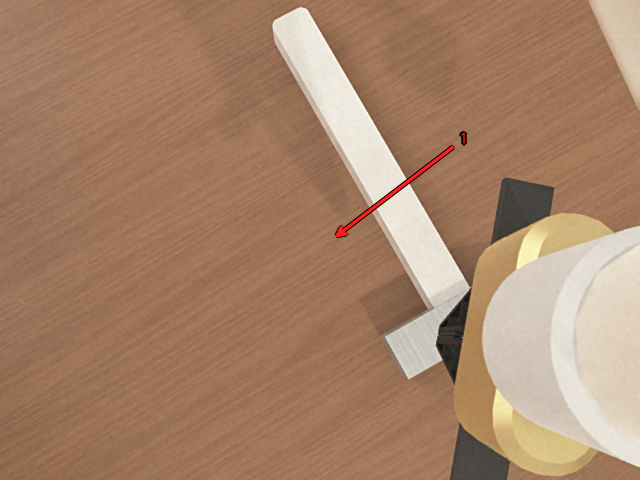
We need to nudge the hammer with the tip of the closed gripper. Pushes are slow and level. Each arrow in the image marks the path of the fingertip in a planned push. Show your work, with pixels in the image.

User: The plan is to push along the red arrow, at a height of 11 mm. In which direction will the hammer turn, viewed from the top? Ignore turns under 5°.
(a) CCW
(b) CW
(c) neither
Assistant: Center of mass: (445, 302)
Path: (452, 147) to (337, 235)
Looking along the push, its line passes 79 mm right of the center of mass.
Pushing on the right turns it counterclockwise.
Answer: a
